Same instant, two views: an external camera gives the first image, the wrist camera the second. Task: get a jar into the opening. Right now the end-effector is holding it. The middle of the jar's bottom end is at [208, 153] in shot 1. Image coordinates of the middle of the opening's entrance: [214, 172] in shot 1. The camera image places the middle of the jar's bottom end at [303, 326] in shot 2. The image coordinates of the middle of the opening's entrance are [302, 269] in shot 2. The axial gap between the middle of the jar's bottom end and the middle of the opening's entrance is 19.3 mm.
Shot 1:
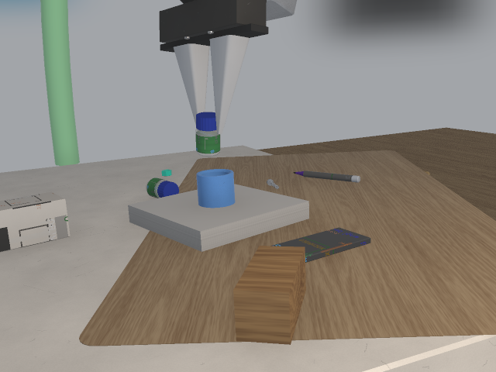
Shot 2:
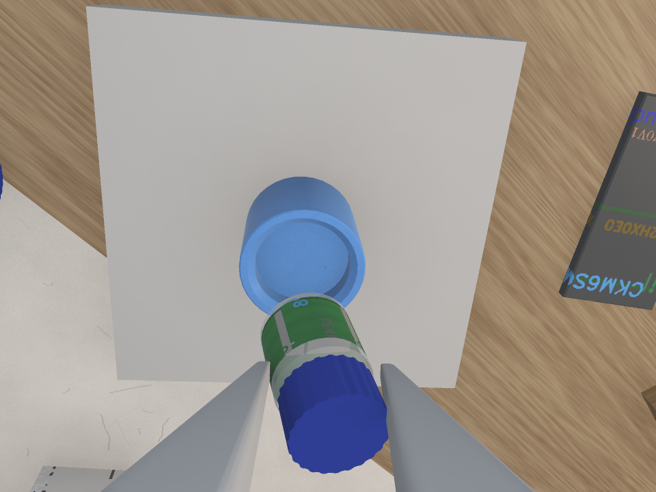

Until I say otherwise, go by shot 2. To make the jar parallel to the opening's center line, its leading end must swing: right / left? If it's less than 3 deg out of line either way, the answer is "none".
Right
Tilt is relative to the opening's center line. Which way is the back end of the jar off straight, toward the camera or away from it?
Away from the camera, by 5°.
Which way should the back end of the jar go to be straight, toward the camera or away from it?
Toward the camera, by 5°.
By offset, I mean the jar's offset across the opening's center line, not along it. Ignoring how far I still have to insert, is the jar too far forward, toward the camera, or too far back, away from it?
It's too far back.
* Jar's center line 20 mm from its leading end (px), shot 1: [208, 132]
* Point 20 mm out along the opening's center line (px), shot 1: [213, 151]
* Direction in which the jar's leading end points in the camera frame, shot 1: [-0.02, 0.92, 0.40]
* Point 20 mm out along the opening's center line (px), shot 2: [304, 305]
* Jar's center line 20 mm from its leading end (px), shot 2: [321, 378]
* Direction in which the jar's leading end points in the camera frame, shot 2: [-0.23, -0.47, 0.85]
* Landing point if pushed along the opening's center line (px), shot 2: [302, 289]
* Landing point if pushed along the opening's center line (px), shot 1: [209, 173]
